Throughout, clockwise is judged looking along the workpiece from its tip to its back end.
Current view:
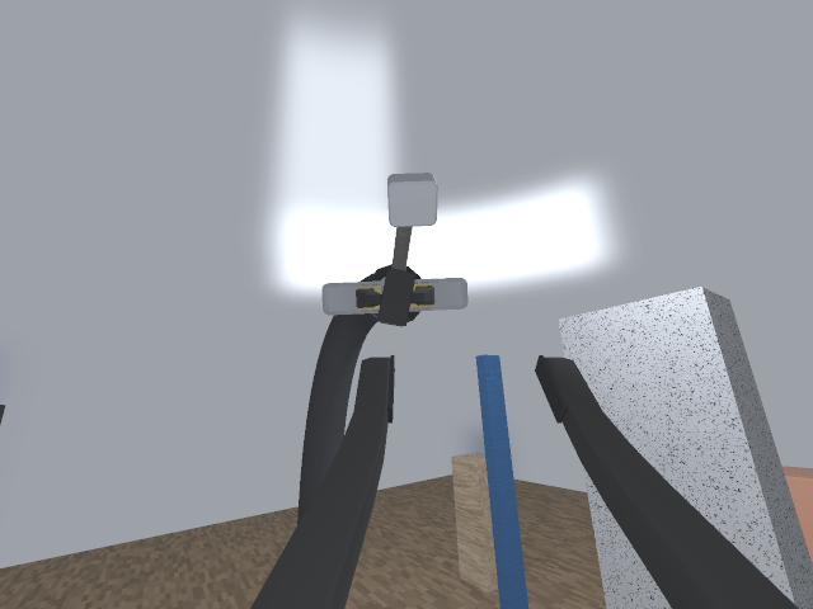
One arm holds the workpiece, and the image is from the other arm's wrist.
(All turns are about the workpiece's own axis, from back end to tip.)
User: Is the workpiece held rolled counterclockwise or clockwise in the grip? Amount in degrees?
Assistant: 14° clockwise
